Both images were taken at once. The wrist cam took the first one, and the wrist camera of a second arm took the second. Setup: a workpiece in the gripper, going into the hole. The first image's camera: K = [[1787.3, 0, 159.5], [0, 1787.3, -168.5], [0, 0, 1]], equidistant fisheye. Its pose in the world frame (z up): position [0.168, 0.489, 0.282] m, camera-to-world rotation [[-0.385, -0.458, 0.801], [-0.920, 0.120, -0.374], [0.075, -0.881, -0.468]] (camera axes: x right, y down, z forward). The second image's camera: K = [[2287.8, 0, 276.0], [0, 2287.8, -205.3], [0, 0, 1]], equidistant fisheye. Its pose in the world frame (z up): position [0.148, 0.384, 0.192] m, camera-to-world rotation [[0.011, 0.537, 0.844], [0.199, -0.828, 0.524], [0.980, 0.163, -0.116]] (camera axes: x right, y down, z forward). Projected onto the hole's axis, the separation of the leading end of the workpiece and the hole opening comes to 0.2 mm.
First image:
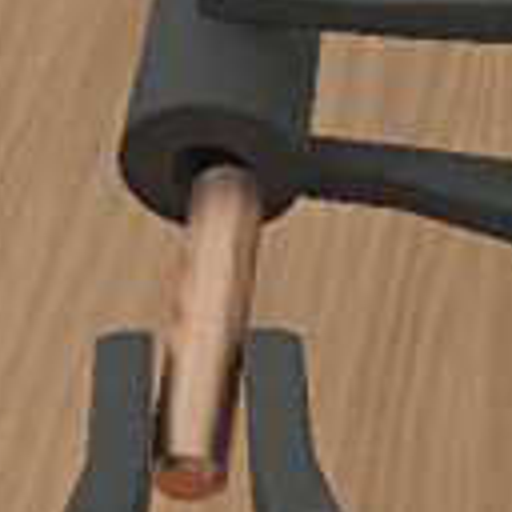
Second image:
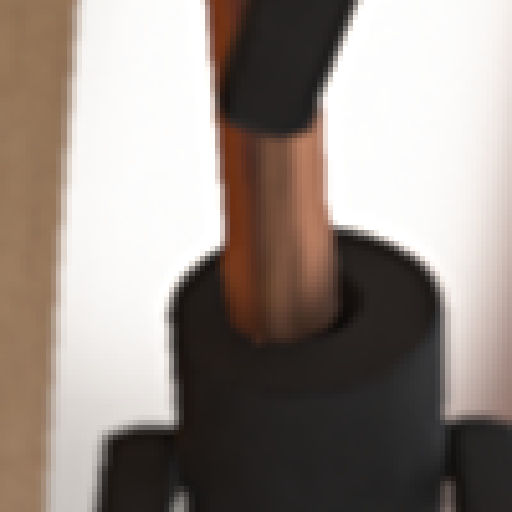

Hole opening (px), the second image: [305, 301]
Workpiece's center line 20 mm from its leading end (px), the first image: [204, 360]
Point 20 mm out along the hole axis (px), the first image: [179, 345]
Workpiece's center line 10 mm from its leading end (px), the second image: [273, 183]
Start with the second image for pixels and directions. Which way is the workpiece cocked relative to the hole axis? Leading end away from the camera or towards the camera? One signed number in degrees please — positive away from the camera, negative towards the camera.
0
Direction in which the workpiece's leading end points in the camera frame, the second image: [0.05, 0.89, 0.45]
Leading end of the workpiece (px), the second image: [282, 317]
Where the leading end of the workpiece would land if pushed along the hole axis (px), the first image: [230, 182]
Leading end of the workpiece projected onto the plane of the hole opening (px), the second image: [282, 320]
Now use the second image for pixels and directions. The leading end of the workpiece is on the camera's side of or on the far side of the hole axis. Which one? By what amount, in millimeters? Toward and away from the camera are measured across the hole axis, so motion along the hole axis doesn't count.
2 mm to the camera's side
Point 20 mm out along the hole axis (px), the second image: [293, 20]
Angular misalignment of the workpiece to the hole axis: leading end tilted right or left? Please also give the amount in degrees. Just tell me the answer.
1 deg right
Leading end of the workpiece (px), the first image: [230, 184]
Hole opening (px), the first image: [210, 171]
